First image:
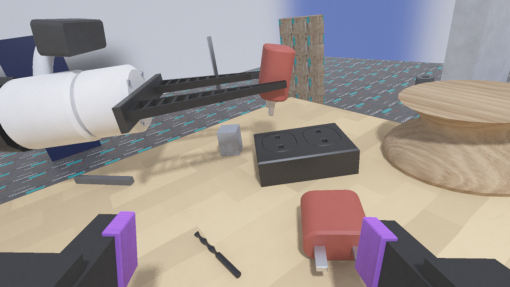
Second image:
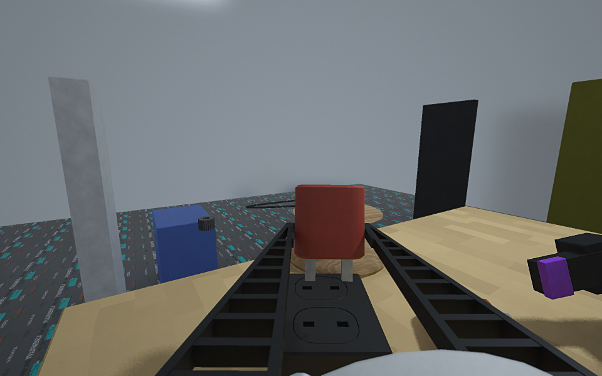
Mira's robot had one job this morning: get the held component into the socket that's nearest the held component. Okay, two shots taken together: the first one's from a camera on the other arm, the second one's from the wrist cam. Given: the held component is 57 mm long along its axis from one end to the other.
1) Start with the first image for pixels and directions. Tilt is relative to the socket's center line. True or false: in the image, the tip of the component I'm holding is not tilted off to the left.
False
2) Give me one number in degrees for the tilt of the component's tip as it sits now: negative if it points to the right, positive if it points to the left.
+14°
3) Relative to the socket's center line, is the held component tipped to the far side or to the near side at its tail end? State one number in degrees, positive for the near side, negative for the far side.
-1
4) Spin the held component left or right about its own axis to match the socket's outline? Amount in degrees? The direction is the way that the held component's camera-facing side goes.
0°
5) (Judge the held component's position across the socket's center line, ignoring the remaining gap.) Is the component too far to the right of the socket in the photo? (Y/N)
N
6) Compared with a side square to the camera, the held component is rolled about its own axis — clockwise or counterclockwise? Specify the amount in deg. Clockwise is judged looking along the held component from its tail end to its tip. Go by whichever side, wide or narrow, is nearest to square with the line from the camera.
Counterclockwise, 10°
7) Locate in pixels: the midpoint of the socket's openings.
(279,141)
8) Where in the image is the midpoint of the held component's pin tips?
(269,110)
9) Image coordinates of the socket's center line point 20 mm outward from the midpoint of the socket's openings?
(277,123)
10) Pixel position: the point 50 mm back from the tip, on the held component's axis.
(277,55)
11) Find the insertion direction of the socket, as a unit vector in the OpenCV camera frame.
[0.13, 0.89, 0.44]
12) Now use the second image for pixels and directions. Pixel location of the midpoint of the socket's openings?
(325,323)
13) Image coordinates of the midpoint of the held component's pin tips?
(328,281)
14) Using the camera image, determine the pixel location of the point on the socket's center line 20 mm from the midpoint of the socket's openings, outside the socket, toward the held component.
(326,295)
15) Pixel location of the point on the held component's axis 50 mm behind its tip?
(329,197)
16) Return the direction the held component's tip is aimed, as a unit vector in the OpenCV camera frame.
[-0.01, 1.00, -0.06]
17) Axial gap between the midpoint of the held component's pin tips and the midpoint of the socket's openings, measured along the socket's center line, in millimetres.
33.8 mm
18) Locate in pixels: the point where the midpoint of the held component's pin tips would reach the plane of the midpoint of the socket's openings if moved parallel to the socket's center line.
(327,331)
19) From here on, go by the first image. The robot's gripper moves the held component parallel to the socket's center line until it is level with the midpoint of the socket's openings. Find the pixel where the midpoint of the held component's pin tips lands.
(272,142)
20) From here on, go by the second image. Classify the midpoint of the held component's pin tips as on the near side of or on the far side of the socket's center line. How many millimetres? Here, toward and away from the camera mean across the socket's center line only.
Near side, 6.4 mm
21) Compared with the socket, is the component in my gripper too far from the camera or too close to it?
It's too close to the camera.
